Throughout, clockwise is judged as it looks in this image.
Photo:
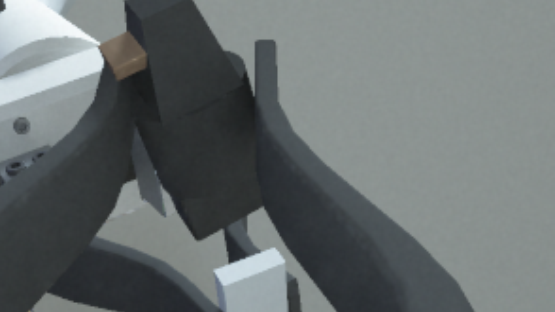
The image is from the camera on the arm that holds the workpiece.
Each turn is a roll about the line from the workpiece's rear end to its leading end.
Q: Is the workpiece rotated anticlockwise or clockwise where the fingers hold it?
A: Anticlockwise
